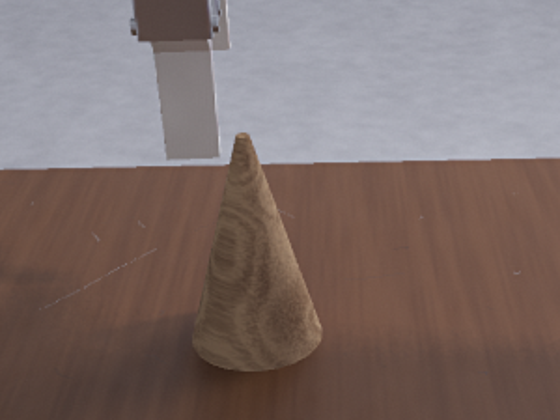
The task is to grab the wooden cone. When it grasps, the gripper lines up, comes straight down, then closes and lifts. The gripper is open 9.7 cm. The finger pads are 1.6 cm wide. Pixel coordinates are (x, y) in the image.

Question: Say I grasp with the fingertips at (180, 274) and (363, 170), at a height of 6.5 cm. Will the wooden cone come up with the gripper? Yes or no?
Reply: No
